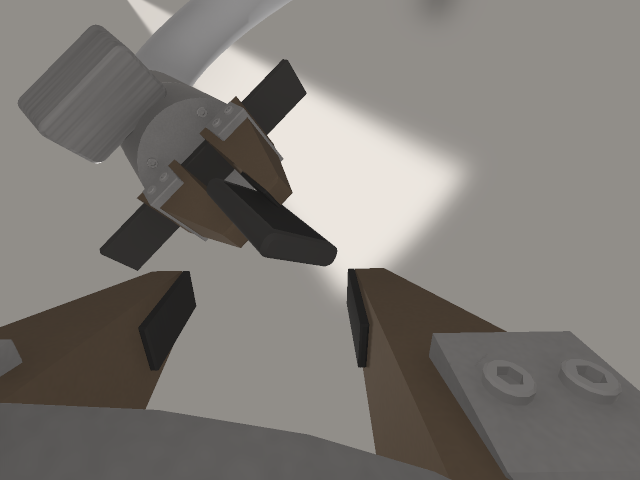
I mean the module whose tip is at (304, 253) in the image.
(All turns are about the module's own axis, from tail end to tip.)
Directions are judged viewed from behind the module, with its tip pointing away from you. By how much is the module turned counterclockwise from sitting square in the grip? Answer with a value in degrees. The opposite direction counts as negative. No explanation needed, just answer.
-23.7
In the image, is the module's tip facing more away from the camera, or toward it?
Toward
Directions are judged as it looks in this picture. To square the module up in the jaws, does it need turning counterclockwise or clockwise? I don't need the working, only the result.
Clockwise
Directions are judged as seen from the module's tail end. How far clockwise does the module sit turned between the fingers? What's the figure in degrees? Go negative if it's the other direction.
23.7
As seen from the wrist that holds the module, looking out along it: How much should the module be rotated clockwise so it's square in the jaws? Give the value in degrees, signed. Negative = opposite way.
-23.7
